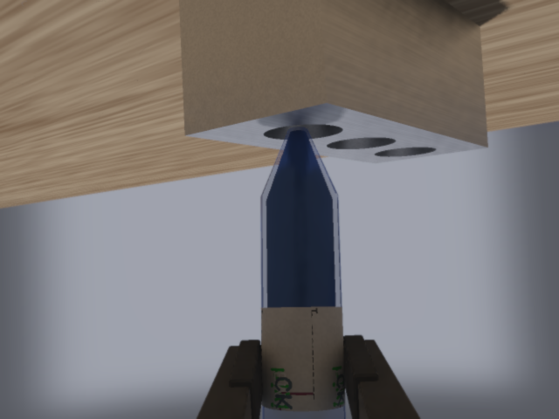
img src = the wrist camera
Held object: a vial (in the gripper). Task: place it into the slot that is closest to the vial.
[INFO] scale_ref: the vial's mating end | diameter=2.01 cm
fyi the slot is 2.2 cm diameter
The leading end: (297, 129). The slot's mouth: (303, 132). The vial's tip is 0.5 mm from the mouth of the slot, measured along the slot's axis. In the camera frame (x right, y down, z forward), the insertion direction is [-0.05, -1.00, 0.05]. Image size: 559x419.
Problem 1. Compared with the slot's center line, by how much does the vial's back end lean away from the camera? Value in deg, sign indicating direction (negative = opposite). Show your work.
Leading end at (297, 129)
50 mm back along its center line: (301, 323)
If it were straight, that would be at (307, 321)
The difference has a component of 3.9 px towards the camera
At about 0.61 px/mm, that's 3.9 / 0.61 = 6.4 mm
Its back end leans asin(6.4 / 50) = 7° that way, so its leading end points away from the camera
So: -7

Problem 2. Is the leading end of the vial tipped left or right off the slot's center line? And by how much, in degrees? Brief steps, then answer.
Leading end at (297, 129)
50 mm back along its center line: (301, 323)
If it were straight, that would be at (307, 321)
The difference has a component of 5.9 px left
At about 3.95 px/mm, that's 5.9 / 3.95 = 1.5 mm
Its back end leans asin(1.5 / 50) = 2° that way, so its leading end points right
So: 2° right

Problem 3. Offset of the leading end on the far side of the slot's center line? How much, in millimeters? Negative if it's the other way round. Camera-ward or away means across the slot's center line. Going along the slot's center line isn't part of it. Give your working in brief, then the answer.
Leading end at (297, 129), slot at (303, 132)
Gap along the axis ≈ 0.5 mm
Pushed straight in, it lands at (297, 127)
Its miss has a component of 4.9 px towards the camera
Scale that way ≈ 0.71 px/mm
Offset = 4.9 / 0.71 = 6.9 mm
So: -6.9

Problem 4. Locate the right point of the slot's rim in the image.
(342, 130)

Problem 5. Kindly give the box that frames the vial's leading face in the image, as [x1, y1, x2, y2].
[288, 126, 307, 132]

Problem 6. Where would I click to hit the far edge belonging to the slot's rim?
(303, 139)

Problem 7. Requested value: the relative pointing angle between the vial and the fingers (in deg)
74

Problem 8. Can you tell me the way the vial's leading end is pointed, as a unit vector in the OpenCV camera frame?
[-0.01, -0.98, 0.17]

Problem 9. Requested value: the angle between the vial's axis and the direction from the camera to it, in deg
72
